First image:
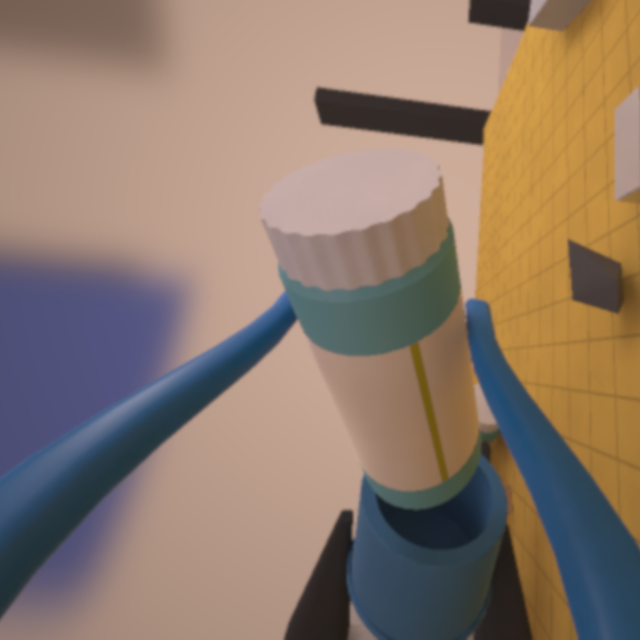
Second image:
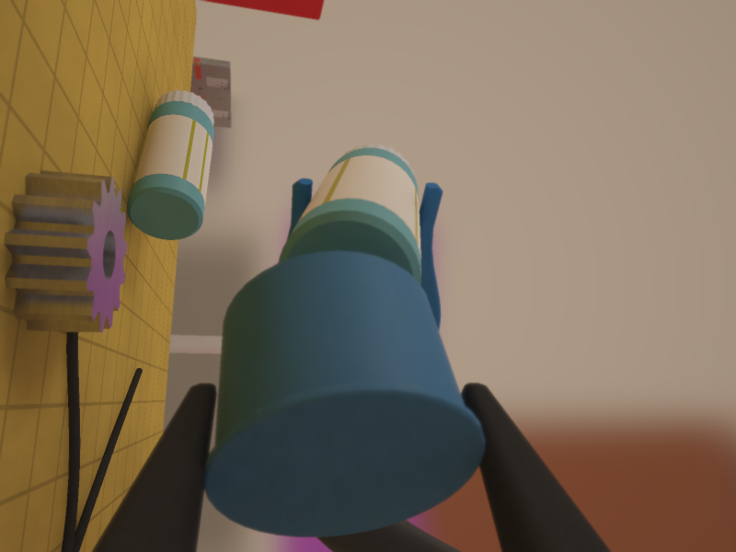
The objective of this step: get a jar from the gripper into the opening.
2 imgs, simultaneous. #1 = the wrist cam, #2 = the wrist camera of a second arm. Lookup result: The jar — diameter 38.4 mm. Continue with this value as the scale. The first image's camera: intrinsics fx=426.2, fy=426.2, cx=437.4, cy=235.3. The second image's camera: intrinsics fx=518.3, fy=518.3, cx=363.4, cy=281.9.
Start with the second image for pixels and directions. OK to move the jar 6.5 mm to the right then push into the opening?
No. That move goes the wrong way. Swing the jar's back end 11.6° to the left and 18.2° toward the viewer, pivoting on its leading end. Shift the jar 6.5 mm to the left. Then slide it straight in.
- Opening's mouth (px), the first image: (434, 489)
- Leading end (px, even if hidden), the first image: (422, 447)
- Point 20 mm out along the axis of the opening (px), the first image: (443, 442)
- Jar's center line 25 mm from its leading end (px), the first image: (409, 399)
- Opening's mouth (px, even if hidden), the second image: (329, 330)
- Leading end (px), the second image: (347, 283)
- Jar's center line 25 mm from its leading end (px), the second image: (357, 247)
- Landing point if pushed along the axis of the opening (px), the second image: (356, 327)
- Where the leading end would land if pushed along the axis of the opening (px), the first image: (415, 484)

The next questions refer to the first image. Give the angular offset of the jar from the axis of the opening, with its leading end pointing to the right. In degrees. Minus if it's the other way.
13.4

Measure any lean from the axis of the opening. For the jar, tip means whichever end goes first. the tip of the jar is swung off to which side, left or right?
right

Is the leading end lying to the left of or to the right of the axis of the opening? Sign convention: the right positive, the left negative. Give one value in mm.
-6.5
